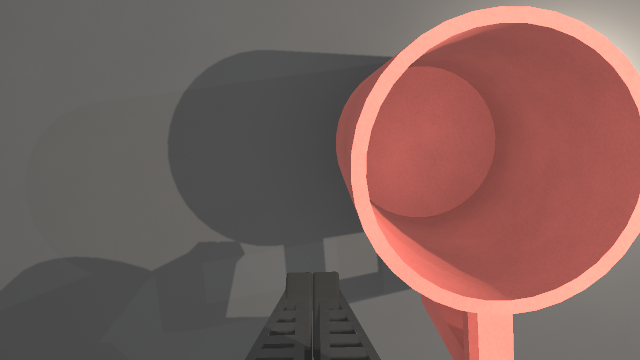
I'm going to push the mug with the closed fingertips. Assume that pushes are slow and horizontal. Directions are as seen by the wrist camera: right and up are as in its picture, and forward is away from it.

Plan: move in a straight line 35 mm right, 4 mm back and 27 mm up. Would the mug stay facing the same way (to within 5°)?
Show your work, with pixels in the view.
The push goes from [312, 278] to [425, 194].
In the view, it goes mostly right.
The center of mass is at [444, 168]. Projected to the push's height, it's at [457, 174].
The push's line passes through the center of mass.
Pushing right, through the center of mass, slides it with almost no turn.
Answer: Yes
